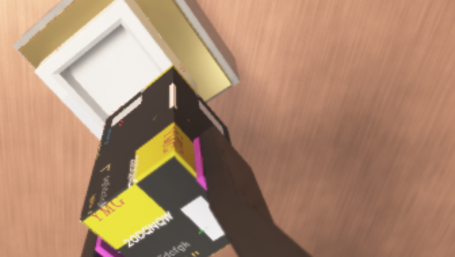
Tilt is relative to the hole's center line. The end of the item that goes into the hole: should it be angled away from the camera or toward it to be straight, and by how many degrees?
Toward the camera, 3°
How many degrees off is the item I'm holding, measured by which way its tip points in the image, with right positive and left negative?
-2°
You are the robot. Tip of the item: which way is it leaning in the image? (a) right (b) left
b
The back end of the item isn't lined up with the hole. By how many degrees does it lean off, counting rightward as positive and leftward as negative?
+2°
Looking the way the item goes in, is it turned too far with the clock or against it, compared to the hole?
Against it
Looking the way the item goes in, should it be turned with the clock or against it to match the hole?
With it
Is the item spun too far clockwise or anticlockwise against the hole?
anticlockwise
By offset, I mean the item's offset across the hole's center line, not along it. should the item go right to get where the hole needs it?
no
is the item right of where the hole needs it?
yes
